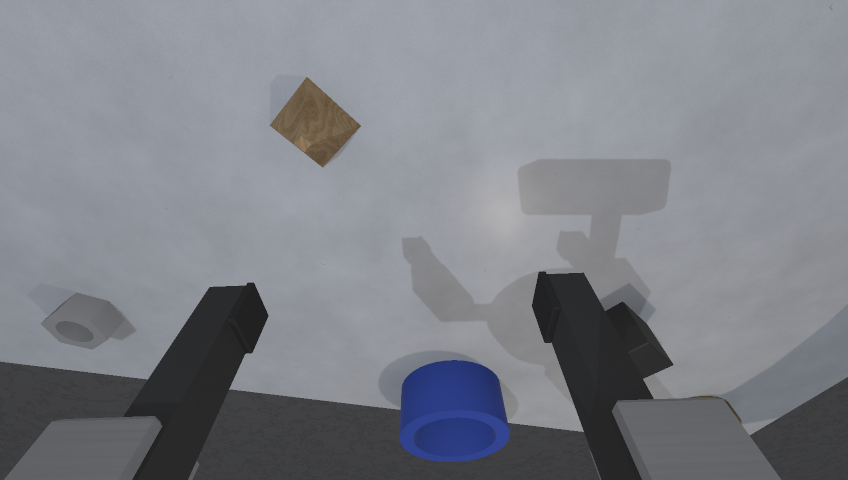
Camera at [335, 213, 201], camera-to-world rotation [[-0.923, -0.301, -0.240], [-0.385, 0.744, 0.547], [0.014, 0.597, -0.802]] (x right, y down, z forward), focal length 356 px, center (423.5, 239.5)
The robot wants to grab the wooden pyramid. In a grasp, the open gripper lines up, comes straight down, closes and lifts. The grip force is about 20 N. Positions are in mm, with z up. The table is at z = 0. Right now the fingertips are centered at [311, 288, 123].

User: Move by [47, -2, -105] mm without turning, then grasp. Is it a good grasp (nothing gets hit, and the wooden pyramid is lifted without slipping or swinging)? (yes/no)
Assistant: no
